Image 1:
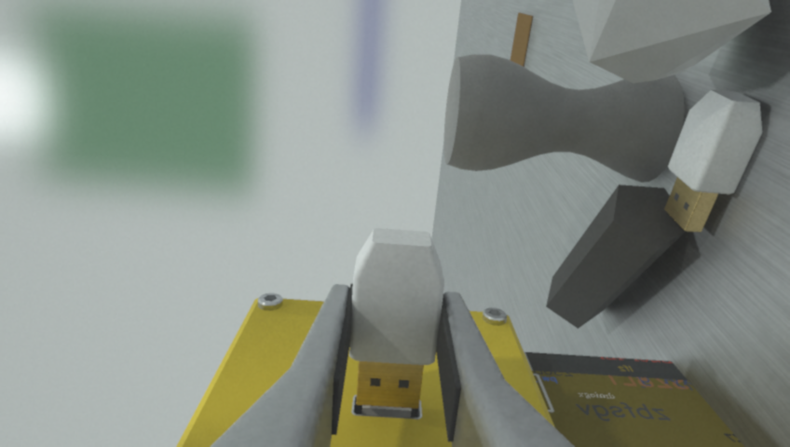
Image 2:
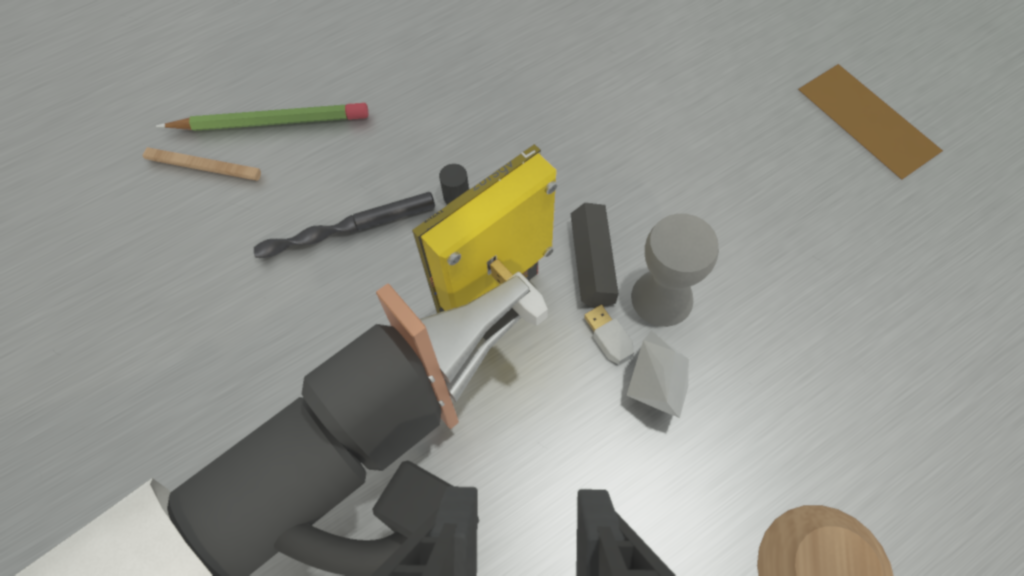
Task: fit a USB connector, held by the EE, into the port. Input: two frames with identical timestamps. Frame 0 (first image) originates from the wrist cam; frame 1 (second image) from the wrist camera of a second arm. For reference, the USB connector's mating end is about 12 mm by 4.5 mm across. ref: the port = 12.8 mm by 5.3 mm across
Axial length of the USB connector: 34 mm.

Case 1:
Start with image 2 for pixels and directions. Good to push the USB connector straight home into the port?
Yes. It's lined up and straight, so push it straight in.

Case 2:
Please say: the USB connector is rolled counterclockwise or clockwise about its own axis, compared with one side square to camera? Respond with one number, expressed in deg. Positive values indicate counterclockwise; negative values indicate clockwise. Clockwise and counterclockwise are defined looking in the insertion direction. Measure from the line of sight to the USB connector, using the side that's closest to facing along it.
-17
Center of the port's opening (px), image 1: [387, 406]
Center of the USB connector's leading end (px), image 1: [387, 399]
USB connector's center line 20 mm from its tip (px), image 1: [395, 309]
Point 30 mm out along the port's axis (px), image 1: [399, 267]
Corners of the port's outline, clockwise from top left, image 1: [355, 395], [419, 399], [420, 418], [353, 414]
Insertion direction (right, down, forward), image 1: [-0.08, 0.93, 0.35]
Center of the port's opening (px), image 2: [492, 265]
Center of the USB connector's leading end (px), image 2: [494, 267]
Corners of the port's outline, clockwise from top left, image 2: [486, 261], [495, 255], [496, 268], [488, 274]
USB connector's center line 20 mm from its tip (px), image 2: [521, 296]
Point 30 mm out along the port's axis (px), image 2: [533, 308]
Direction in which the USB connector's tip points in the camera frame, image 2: [-0.65, -0.68, 0.34]
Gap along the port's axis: 1.6 mm
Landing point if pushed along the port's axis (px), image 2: [492, 265]
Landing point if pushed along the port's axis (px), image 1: [387, 406]

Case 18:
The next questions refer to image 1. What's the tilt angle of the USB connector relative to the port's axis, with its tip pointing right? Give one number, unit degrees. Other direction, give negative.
0
